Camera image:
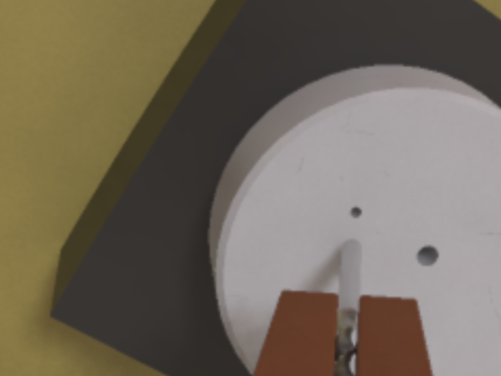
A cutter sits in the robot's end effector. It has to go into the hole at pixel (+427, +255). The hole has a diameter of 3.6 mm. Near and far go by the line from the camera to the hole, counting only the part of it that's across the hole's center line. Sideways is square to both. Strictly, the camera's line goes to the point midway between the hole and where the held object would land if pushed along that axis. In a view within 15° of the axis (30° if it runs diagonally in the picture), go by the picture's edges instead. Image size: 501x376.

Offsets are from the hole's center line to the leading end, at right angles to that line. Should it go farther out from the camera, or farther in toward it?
Farther out from the camera, 8 mm.

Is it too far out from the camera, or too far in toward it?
Too far in toward the camera, 8 mm.

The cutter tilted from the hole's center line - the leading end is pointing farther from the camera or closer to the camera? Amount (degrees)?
Farther, 6.5°

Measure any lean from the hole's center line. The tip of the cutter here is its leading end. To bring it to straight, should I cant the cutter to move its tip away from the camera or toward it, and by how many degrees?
Tip toward the camera, 6.5°
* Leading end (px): (351,247)
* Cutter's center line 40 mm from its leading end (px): (344,362)
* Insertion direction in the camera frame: [-0.22, -0.47, 0.86]
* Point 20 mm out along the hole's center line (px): (461,307)
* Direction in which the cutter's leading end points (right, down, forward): [-0.02, -0.46, 0.89]

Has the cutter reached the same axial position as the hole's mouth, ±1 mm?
Yes
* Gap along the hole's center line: 0 mm
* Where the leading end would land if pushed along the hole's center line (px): (351,246)
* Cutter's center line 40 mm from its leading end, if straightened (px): (410,364)
